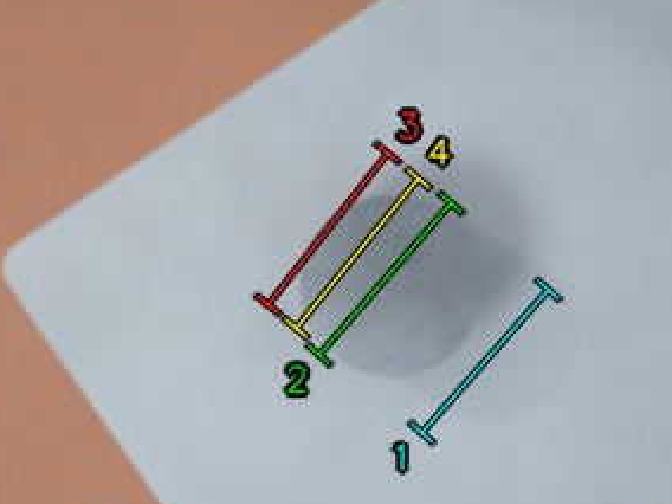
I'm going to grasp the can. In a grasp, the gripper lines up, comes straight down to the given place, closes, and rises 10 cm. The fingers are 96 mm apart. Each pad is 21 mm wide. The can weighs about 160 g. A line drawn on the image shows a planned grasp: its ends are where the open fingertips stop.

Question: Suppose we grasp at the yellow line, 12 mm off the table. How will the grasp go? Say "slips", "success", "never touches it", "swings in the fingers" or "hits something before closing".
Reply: success
